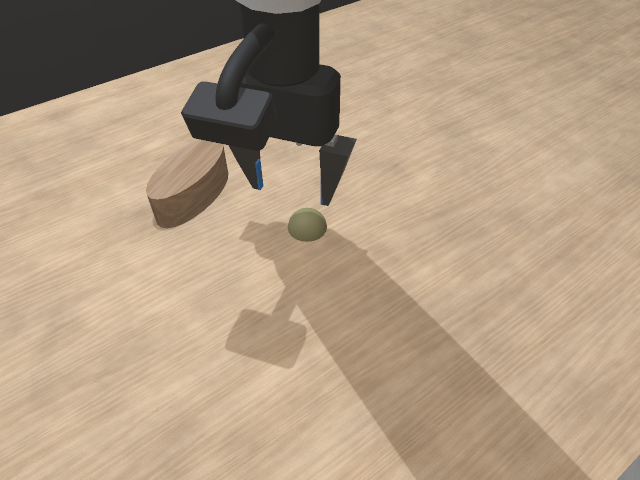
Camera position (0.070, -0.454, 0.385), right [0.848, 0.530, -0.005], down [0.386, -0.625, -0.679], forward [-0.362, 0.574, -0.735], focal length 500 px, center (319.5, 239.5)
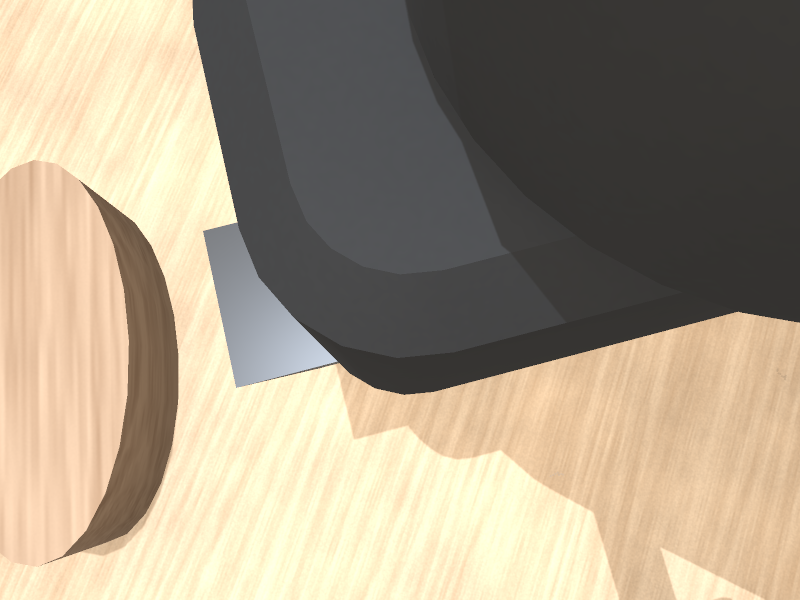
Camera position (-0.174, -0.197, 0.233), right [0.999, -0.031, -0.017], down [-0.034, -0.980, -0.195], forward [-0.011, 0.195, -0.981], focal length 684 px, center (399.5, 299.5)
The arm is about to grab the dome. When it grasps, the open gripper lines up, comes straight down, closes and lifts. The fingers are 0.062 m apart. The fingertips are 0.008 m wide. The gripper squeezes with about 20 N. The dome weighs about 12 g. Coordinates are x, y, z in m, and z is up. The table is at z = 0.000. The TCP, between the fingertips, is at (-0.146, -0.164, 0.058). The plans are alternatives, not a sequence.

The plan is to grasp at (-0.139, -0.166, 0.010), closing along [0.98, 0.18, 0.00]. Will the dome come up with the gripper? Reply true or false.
false

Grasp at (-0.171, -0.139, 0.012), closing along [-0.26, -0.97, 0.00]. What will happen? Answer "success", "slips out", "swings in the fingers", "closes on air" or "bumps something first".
closes on air

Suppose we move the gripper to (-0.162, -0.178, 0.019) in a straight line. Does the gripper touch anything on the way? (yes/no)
no

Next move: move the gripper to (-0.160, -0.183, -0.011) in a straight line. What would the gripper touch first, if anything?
The table

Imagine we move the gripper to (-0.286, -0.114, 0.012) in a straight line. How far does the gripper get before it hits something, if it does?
About 0.079 m

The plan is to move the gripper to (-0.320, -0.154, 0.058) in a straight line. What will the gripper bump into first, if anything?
Nothing
